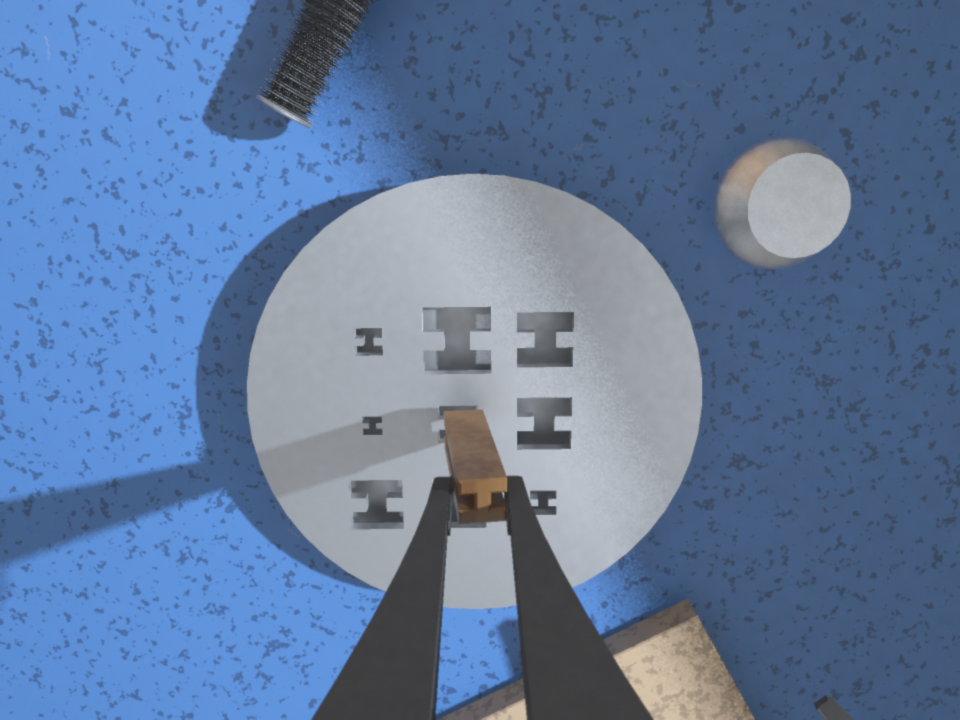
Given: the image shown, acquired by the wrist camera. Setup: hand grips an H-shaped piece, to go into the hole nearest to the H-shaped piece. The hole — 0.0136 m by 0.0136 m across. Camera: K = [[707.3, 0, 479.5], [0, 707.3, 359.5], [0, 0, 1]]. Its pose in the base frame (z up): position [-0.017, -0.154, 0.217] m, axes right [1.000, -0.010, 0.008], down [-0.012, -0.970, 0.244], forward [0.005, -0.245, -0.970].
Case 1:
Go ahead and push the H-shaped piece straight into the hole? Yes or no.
No. Tilt the H-shaped piece's back end 7° left and 2° towards the camera, pivoting on its tip. Move the H-shaped piece 2 mm left and 3 mm away from the camera. Then push it straight in.

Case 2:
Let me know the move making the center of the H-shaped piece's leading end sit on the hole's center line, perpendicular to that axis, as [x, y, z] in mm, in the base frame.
[-1.9, -3.1, 0.0]

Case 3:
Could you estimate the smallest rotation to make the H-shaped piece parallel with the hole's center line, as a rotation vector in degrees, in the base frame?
[-3, -7, 0]

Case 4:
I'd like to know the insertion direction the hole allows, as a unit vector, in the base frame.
[0.00, 0.00, -1.00]

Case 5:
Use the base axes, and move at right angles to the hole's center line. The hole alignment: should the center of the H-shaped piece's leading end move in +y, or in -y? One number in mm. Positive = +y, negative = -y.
-3

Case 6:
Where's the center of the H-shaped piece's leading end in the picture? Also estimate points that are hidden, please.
[463, 427]

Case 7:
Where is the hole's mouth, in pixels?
[458, 424]

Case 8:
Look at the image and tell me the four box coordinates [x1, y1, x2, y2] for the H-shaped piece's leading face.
[445, 410, 480, 444]

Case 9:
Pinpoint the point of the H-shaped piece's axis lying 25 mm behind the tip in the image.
[471, 459]

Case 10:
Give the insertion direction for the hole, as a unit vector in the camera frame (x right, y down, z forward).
[-0.01, -0.24, 0.97]

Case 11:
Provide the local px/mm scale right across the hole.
2.9

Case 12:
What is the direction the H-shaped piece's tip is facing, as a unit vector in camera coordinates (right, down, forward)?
[-0.12, -0.29, 0.95]

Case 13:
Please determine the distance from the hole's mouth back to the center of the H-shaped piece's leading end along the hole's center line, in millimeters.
12

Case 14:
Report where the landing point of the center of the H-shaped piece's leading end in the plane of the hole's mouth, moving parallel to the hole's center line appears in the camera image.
[463, 416]

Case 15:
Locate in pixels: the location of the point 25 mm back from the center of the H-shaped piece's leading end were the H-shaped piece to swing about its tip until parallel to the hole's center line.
[461, 456]
